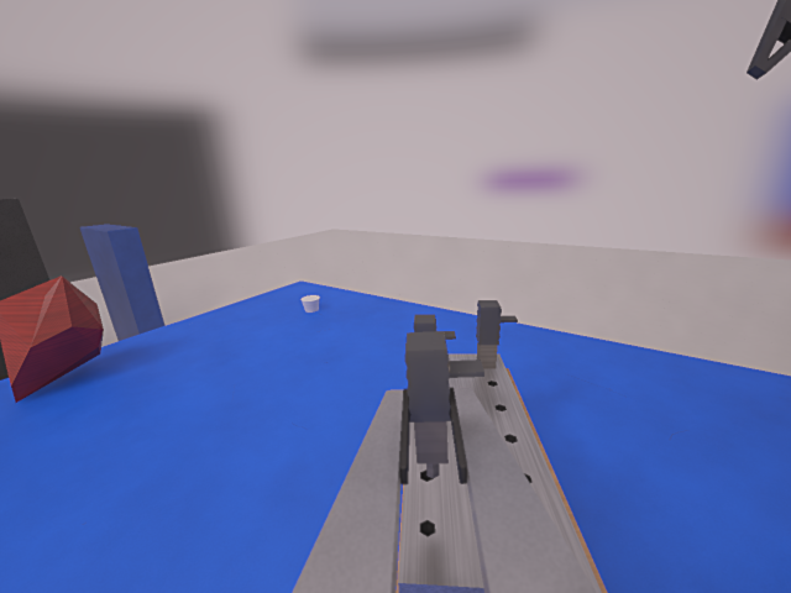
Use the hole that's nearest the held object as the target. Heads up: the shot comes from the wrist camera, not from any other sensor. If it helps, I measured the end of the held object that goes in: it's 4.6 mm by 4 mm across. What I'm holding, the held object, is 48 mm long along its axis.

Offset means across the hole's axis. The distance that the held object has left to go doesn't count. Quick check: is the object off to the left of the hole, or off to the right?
It's off to the right.
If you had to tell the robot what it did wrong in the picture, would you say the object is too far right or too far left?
I'd say it's too far right.
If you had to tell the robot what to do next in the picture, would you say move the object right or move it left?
I'd say move it left.
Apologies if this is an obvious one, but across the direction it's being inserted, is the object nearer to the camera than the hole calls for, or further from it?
further
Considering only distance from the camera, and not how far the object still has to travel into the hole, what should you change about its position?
Move it closer to the camera
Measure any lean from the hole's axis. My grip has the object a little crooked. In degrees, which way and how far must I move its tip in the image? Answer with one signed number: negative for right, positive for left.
2.3°
